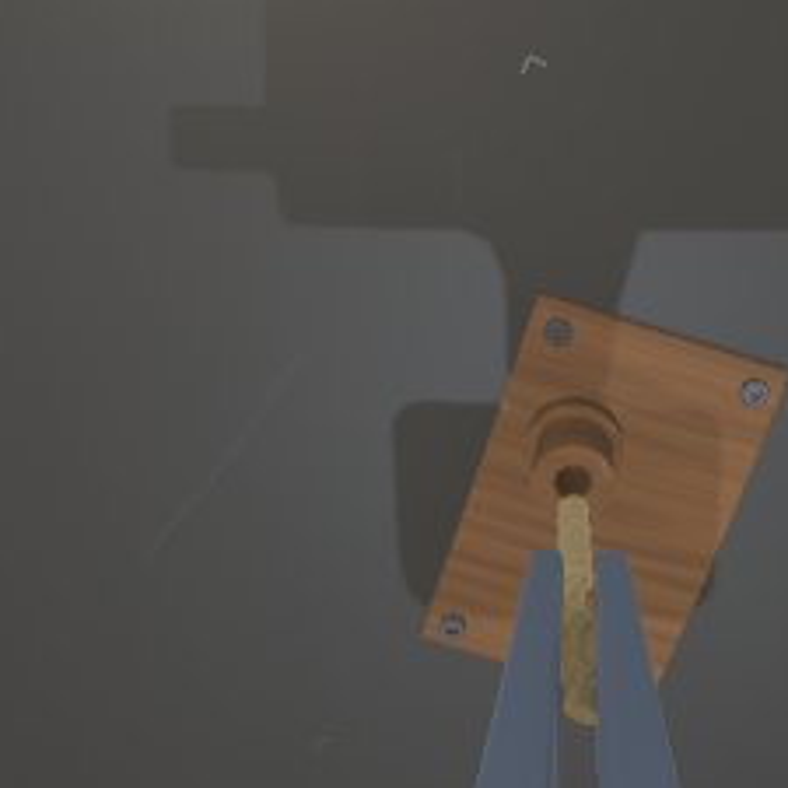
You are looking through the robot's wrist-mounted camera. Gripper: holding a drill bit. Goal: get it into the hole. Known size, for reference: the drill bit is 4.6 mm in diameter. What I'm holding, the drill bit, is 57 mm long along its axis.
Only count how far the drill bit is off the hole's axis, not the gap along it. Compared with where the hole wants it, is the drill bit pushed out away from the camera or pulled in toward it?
Pushed out
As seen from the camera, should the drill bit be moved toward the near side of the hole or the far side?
near
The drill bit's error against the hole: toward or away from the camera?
Away
